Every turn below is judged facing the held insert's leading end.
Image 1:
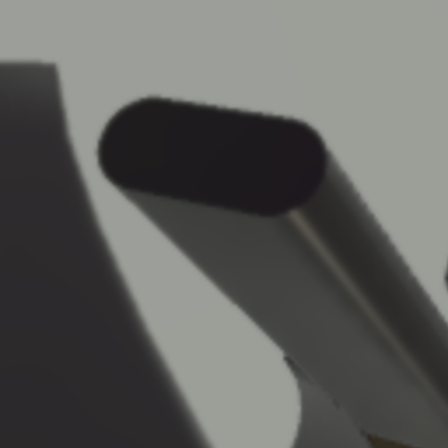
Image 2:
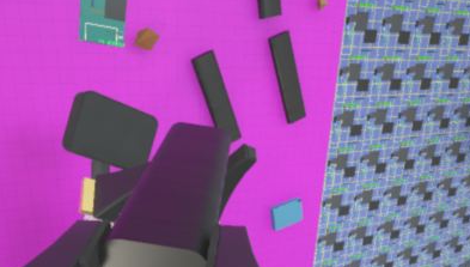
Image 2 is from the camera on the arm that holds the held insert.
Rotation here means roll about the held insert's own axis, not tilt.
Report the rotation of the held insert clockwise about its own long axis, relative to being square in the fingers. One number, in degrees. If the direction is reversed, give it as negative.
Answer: -7
